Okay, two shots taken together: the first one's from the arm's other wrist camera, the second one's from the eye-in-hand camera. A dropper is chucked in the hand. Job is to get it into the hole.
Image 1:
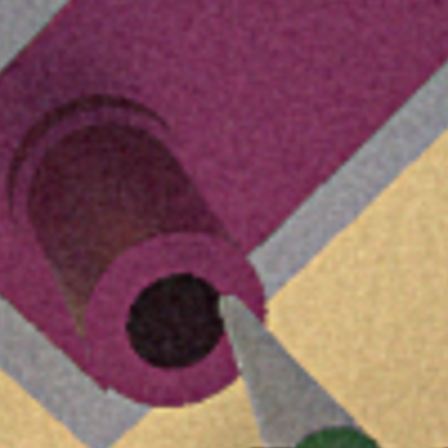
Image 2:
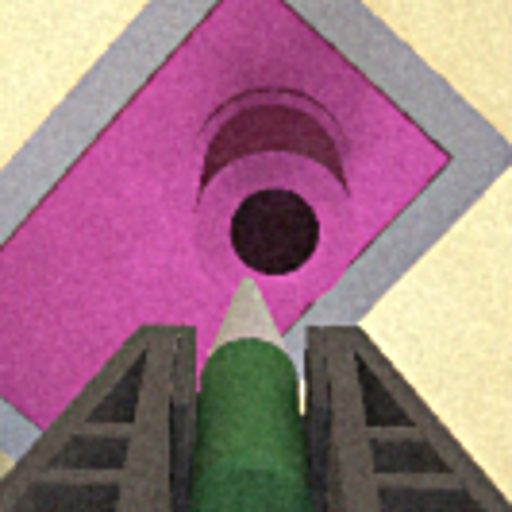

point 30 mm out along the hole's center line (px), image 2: (277, 290)
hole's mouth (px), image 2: (274, 232)
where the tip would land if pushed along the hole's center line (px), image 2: (247, 271)
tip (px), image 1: (227, 303)
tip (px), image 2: (247, 285)
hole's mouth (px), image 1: (177, 322)
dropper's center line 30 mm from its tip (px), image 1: (300, 424)
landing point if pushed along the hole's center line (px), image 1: (211, 278)
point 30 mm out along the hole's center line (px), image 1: (242, 440)
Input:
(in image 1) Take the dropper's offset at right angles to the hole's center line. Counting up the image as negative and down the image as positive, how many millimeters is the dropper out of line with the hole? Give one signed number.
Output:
-6 mm
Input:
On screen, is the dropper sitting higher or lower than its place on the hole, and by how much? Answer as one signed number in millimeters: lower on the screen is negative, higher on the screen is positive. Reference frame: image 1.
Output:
+6 mm
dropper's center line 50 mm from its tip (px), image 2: (249, 413)
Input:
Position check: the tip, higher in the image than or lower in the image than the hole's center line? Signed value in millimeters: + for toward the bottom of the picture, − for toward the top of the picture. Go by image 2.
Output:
6
